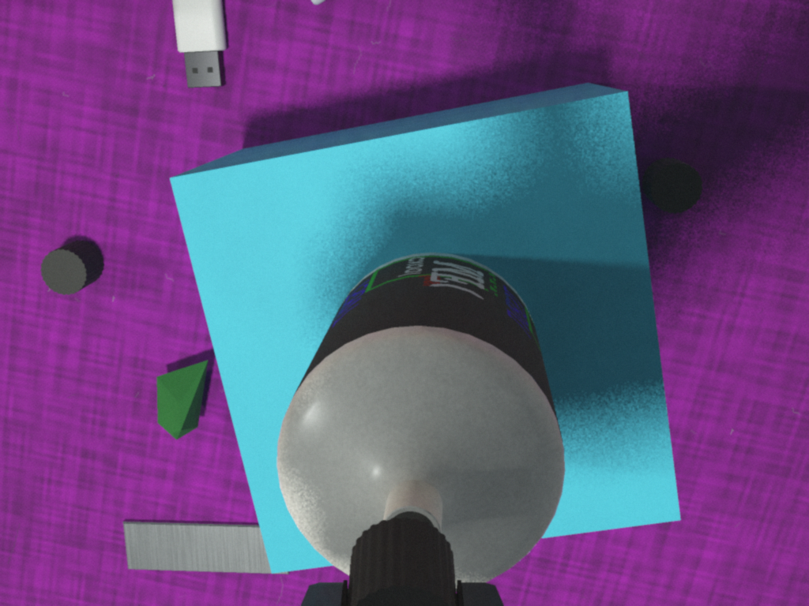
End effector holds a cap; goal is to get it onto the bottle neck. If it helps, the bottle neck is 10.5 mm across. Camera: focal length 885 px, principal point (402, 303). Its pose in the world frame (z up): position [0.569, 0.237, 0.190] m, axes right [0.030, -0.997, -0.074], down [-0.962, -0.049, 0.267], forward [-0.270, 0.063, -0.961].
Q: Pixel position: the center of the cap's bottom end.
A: (402, 559)
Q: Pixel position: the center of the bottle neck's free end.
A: (411, 533)
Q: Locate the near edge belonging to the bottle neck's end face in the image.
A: (414, 506)
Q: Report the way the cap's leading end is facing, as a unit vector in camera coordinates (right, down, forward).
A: [0.00, -0.39, 0.92]
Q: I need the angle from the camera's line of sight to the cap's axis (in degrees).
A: 39
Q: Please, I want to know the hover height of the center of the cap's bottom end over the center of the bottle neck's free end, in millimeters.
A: 9.7
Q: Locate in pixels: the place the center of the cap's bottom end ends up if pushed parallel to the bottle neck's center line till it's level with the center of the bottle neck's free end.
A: (406, 529)
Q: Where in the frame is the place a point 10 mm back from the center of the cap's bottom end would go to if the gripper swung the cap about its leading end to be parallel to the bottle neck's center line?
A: (397, 594)
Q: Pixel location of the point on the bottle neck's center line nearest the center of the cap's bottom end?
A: (407, 563)
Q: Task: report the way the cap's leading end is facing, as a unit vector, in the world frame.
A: [0.13, 0.08, -0.99]
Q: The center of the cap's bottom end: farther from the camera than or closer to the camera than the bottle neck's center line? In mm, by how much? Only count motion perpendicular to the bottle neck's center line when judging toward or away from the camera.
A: 0.6 mm closer
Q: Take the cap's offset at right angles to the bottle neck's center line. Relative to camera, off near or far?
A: Near
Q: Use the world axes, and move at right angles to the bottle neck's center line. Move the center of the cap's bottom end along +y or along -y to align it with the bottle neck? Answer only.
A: -y
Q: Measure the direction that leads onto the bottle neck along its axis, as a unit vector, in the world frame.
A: [0.00, 0.00, -1.00]
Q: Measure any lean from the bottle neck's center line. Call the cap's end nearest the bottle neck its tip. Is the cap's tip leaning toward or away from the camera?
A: It's leaning toward the camera.
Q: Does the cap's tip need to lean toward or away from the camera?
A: It needs to lean away from the camera.
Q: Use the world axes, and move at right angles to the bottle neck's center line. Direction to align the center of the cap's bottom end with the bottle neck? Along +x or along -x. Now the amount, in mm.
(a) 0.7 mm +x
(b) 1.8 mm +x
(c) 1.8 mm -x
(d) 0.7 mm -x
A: d
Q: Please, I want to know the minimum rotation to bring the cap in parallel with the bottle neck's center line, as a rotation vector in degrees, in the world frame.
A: [-4, 7, 0]
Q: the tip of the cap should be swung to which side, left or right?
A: right
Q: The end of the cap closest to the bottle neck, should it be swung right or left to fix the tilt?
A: It should be swung right.
